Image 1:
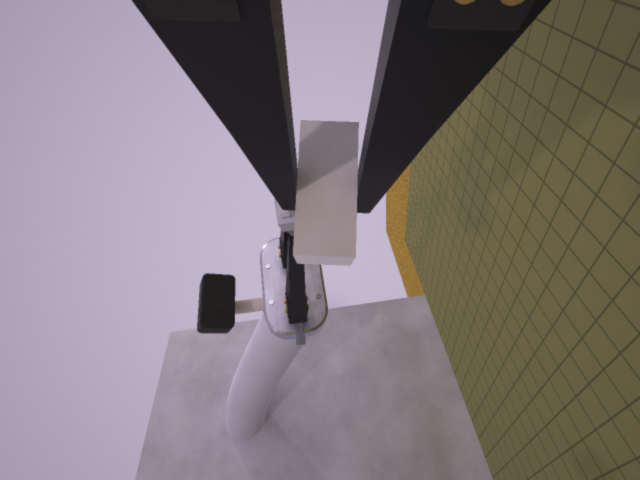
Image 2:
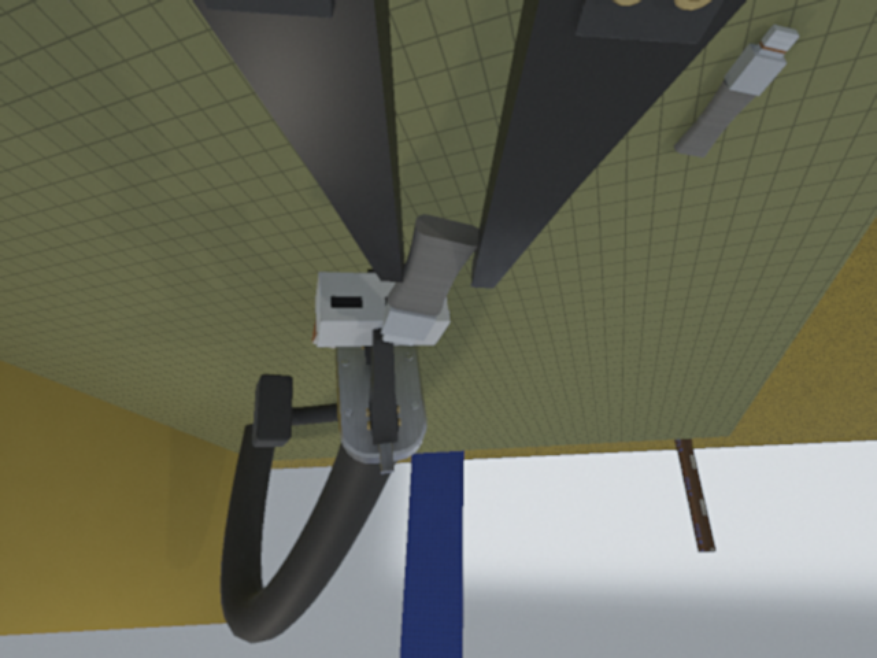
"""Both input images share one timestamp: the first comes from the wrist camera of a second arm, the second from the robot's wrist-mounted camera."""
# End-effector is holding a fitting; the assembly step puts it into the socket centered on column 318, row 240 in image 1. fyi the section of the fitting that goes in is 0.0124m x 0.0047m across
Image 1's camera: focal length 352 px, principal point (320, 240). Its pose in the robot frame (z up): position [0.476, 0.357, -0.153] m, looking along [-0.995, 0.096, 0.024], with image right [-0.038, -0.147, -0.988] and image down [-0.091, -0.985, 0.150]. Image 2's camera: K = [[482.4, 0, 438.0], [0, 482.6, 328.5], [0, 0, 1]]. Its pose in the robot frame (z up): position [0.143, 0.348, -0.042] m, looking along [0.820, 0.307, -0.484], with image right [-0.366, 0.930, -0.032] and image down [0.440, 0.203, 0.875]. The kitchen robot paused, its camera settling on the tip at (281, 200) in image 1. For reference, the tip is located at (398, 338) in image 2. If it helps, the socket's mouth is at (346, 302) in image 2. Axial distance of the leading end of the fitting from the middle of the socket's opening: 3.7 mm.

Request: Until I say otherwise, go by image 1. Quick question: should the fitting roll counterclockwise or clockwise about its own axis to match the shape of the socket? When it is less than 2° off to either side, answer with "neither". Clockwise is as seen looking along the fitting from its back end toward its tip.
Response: counterclockwise
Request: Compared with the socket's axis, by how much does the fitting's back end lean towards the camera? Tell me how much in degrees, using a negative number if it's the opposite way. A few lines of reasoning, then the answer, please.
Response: Tip at (281, 200)
30 mm back along its center line: (290, 216)
If it were straight, that would be at (287, 217)
The difference has a component of 0.2 px away from the camera
At about 1.73 px/mm, that's 0.2 / 1.73 = 0.1 mm
Its back end leans asin(0.1 / 30) = 0° that way
Answer: 0
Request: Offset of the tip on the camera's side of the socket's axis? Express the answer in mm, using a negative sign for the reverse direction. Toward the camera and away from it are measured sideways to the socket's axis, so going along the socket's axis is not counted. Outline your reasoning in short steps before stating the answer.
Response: Image 1: tip at (281, 200), socket at (318, 240)
Image 2: tip at (398, 338), socket at (346, 302)
Let g be the gap along the axis, d the offset away from image 1's camera, and s the offset to the right in image 1
s ≈ -12.3 mm
In image 1 it looks -19.7 mm out along the axis: 0.19 g - 0.96 d - 0.19 s = -19.7
In image 2 it looks -9.8 mm out along the axis: 0.48 g - 0.03 d + 0.88 s = -9.8
Solving: g = 3.6 mm, d = 23.7 mm
Answer: -23.7
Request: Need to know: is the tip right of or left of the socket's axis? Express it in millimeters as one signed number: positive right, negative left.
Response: -12.3
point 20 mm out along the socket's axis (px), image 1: (319, 248)
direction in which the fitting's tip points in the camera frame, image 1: [-0.05, -0.18, -0.98]
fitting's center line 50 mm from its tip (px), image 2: (430, 269)
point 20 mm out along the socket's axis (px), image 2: (352, 277)
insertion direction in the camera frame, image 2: [-0.27, 0.42, 0.87]
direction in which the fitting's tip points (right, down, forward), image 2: [-0.28, 0.46, 0.85]
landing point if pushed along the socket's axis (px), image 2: (396, 341)
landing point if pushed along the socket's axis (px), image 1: (281, 198)
